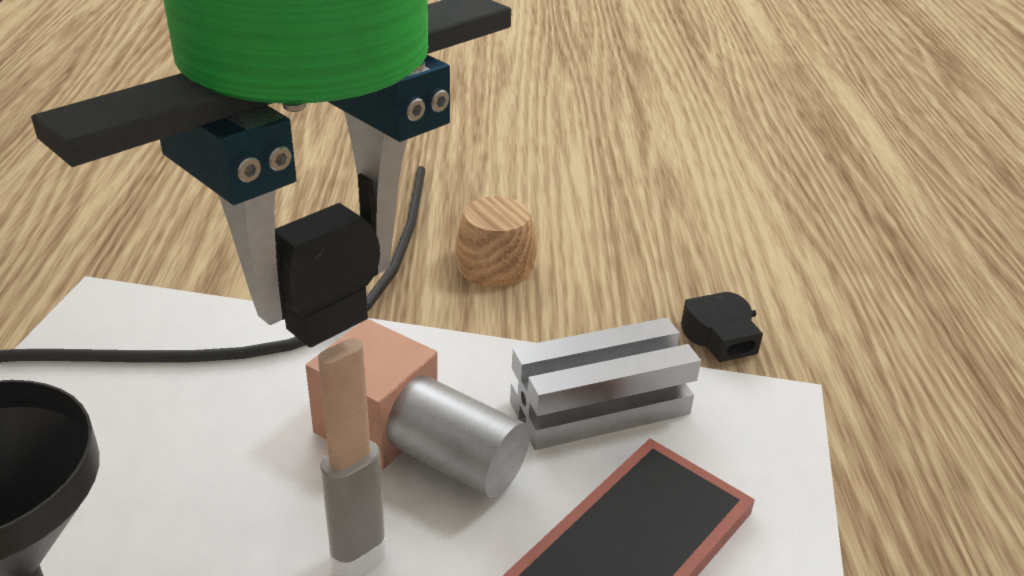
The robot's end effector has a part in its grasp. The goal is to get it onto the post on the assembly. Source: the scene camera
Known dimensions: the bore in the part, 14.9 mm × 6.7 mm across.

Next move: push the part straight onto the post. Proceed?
Not yet. Move the part 3 mm to the right and 3 mm toward the viewer. Then push it straight on.

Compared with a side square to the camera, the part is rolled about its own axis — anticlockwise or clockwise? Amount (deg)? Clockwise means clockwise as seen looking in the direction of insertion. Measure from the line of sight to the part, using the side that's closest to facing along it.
32 deg anticlockwise

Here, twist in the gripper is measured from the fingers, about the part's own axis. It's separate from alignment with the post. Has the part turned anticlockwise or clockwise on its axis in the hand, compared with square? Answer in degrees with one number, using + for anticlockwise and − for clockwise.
0

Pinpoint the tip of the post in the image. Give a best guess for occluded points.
(340, 350)

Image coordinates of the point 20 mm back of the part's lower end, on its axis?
(322, 267)

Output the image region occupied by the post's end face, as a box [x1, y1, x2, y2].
[317, 338, 363, 363]

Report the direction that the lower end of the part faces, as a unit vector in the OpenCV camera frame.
[-0.04, 0.81, 0.58]

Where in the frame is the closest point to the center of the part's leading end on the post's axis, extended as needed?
(338, 328)
